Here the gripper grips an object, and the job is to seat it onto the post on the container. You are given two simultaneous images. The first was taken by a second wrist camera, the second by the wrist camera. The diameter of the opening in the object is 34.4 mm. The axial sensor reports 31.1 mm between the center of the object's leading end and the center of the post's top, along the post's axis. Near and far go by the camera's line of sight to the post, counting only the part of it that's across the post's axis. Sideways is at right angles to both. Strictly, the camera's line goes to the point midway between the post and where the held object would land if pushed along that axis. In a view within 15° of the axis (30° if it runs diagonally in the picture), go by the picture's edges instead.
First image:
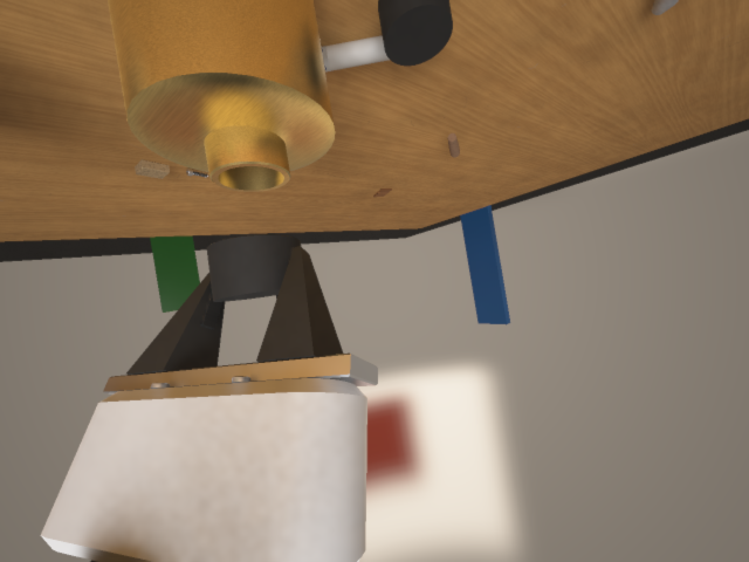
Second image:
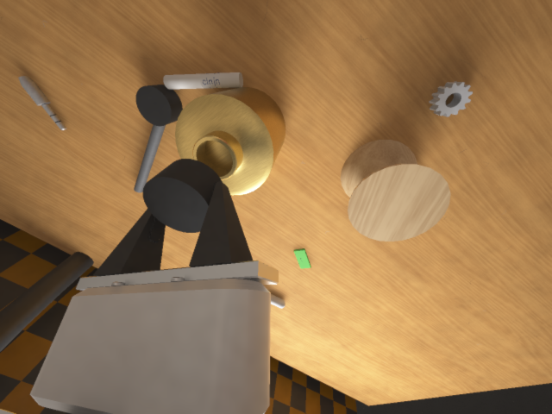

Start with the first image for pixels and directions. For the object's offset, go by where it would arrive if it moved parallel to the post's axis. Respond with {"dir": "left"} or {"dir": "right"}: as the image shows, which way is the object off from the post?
{"dir": "left"}
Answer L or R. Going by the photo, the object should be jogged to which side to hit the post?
R
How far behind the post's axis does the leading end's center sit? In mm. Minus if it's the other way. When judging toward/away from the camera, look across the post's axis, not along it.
-4.8
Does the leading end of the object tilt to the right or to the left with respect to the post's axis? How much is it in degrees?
1° right
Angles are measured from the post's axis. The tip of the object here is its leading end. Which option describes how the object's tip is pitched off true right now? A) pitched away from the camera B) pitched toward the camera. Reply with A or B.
A
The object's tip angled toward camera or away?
away
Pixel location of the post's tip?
(252, 179)
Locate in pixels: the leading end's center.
(256, 246)
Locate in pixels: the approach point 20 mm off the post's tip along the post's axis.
(259, 223)
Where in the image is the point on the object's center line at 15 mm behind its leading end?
(261, 280)
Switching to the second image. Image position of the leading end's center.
(196, 186)
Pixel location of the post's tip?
(214, 159)
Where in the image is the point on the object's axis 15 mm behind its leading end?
(183, 200)
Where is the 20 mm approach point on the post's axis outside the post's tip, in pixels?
(201, 170)
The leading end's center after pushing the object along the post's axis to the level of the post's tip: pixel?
(216, 166)
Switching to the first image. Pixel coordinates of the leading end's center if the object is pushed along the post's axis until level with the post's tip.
(244, 175)
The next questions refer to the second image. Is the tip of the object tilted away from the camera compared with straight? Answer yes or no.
no
